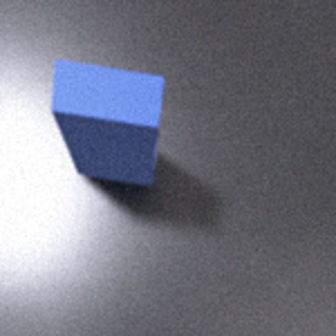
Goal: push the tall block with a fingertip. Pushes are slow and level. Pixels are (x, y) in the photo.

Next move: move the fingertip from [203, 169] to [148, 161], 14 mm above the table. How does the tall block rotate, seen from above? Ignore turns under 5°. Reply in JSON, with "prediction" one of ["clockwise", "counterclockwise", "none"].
{"prediction": "none"}
